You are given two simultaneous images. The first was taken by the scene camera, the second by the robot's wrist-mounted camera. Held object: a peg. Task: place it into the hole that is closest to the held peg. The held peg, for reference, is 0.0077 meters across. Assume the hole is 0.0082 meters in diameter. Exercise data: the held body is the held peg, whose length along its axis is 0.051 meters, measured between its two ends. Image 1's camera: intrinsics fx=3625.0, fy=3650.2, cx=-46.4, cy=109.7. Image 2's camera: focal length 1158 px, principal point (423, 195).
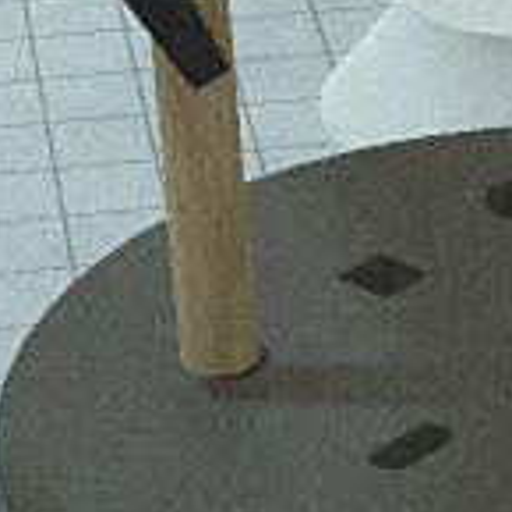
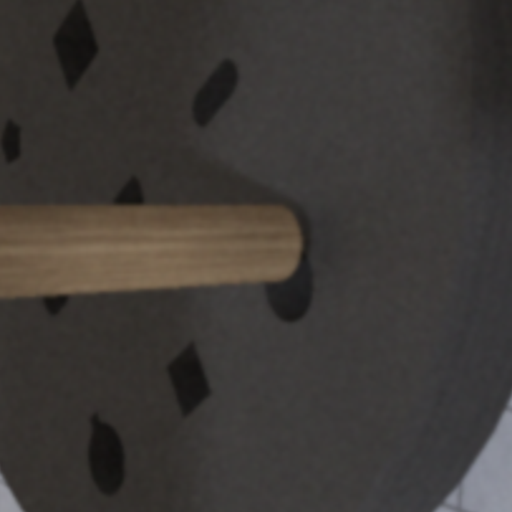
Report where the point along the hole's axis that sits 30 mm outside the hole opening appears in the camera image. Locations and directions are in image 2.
(12, 301)

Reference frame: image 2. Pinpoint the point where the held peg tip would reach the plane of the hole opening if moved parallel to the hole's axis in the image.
(299, 241)

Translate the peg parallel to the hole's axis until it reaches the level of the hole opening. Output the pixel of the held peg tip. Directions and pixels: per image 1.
(221, 381)

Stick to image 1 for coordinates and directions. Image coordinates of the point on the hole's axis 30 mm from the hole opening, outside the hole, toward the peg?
(218, 86)

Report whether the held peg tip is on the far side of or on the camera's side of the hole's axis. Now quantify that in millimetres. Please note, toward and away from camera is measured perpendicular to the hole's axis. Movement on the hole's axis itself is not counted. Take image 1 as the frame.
4.6 mm to the camera's side

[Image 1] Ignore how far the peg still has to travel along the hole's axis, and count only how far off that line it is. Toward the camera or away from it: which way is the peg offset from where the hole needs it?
Toward

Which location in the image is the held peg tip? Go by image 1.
(219, 355)

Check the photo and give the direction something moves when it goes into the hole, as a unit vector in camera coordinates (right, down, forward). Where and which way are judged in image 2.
[0.71, 0.00, 0.70]

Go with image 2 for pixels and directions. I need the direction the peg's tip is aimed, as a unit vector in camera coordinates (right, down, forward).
[0.68, 0.01, 0.73]

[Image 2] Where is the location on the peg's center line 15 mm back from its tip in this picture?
(149, 246)

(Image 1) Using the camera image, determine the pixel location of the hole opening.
(230, 357)

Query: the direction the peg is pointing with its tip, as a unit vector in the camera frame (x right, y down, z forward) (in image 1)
[0.11, 0.88, 0.45]

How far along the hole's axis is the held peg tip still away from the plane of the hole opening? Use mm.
3.0 mm

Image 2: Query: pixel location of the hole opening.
(288, 283)

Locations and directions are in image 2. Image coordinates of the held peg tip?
(276, 242)

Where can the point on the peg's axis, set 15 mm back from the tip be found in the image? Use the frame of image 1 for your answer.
(207, 221)
